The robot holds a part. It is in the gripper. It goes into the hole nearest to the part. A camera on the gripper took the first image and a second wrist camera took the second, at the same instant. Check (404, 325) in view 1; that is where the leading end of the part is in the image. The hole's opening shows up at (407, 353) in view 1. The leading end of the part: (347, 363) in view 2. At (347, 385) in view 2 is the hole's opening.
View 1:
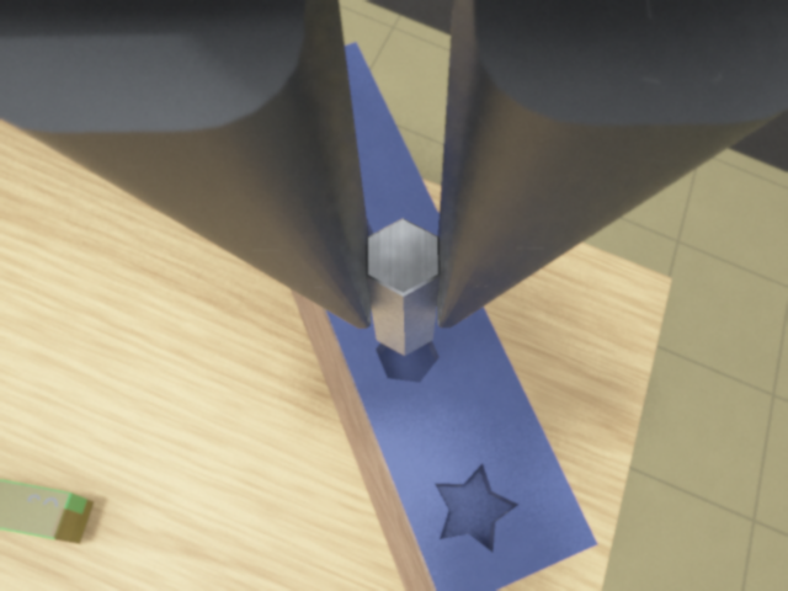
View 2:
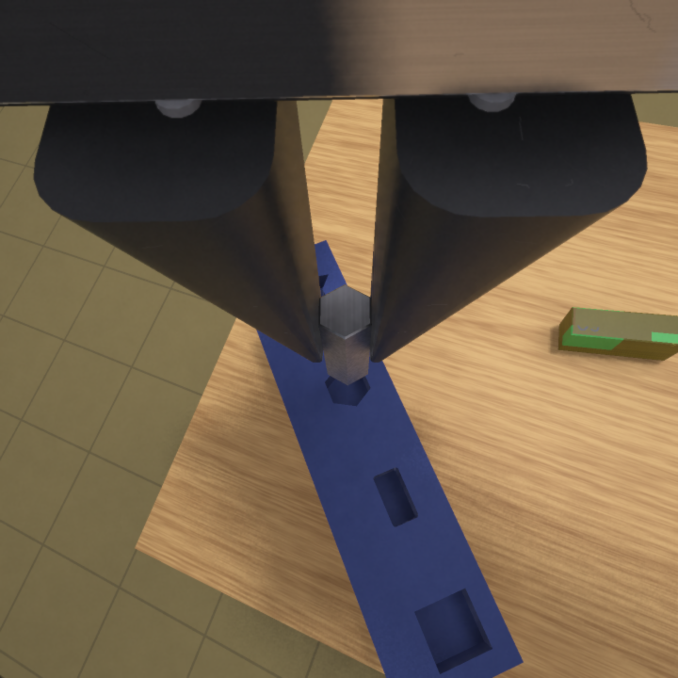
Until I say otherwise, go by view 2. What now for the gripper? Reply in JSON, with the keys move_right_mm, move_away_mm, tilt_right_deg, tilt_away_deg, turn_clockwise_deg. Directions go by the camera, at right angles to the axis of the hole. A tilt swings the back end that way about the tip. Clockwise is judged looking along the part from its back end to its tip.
{"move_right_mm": -0.5, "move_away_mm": 0.1, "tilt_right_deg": 0, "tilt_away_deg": 0, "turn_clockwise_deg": -22}
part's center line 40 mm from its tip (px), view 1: (403, 265)
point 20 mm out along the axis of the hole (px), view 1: (407, 333)
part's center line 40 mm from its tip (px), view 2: (345, 318)
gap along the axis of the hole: 2.78 cm
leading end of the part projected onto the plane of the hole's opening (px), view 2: (348, 385)
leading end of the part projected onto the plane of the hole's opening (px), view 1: (405, 353)
